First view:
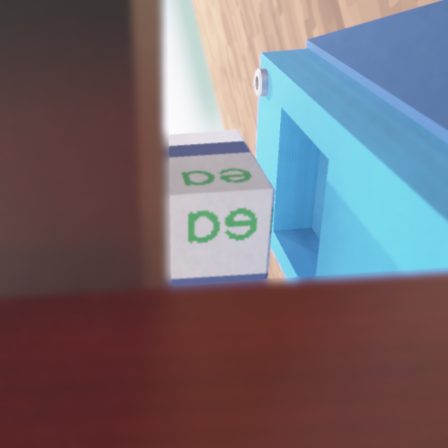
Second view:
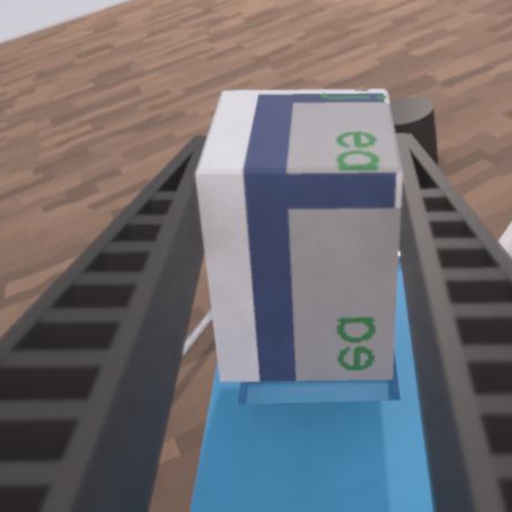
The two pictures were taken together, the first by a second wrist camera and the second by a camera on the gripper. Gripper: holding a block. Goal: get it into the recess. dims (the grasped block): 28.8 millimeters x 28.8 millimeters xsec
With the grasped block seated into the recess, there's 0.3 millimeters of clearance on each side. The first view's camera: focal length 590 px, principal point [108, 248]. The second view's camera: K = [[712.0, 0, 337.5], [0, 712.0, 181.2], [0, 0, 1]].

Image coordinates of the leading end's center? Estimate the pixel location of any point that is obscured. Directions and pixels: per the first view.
[251, 225]
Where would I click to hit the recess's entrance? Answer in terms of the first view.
[296, 201]
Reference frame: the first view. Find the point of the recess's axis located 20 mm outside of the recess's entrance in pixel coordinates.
[196, 209]
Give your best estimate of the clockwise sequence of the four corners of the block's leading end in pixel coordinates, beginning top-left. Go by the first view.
[239, 133], [275, 190], [263, 326], [234, 250]
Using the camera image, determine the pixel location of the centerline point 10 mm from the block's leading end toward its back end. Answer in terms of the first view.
[199, 228]
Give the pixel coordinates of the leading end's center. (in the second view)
[308, 325]
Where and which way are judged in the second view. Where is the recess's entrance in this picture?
[319, 345]
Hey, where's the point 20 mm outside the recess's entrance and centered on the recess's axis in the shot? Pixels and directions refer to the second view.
[316, 263]
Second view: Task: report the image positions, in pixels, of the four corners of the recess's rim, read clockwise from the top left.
[252, 299], [388, 295], [400, 400], [237, 404]
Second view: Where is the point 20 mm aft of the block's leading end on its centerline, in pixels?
[305, 235]
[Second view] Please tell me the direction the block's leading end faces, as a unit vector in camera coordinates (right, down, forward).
[0.00, 0.86, 0.50]
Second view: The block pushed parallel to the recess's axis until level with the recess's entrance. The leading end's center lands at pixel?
[310, 365]
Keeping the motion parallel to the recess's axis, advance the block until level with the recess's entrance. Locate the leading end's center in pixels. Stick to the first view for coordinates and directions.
[303, 221]
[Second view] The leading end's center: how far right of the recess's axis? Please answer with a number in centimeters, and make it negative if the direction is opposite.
-0.2
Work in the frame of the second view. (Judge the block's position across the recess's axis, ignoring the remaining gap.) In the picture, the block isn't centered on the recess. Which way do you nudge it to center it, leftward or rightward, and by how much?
Rightward, 2 mm
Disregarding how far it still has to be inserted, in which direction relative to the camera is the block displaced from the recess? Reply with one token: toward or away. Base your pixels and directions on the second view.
toward
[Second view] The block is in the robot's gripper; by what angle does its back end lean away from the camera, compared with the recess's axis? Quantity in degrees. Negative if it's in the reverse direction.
-0.1
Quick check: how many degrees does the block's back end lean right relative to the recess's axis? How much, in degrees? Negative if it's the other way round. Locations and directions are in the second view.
0.9
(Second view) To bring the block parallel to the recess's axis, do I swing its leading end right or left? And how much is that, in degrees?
Right, 0.9°
